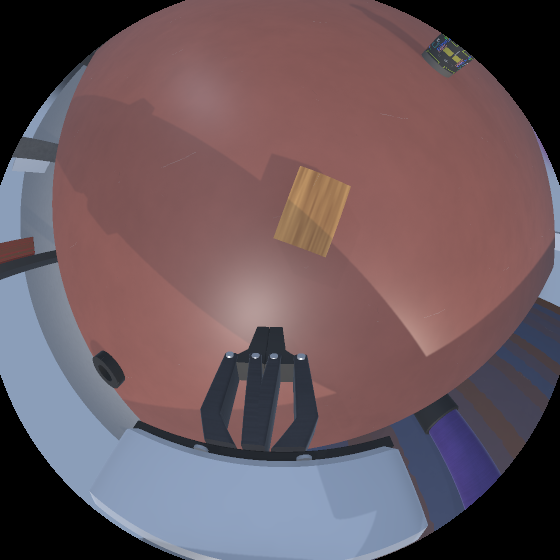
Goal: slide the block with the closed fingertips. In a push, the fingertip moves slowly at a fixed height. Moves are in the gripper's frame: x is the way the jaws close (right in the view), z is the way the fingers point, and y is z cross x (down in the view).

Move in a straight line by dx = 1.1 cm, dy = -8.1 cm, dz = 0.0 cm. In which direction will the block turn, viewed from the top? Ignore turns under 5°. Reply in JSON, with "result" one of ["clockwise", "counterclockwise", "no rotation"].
{"result": "clockwise"}

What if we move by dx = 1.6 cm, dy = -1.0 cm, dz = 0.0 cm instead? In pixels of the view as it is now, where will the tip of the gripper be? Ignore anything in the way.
(291, 324)
